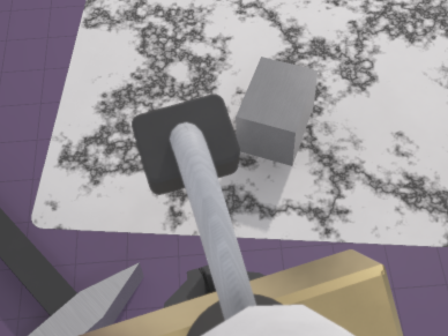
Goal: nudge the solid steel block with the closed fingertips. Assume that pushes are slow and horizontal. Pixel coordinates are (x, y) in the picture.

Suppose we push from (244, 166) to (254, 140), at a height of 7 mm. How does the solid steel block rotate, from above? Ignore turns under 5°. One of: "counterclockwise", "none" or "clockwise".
clockwise

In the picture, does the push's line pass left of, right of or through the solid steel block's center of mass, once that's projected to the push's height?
Left of it

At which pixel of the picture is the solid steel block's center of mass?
(276, 111)

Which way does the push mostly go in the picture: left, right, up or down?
up
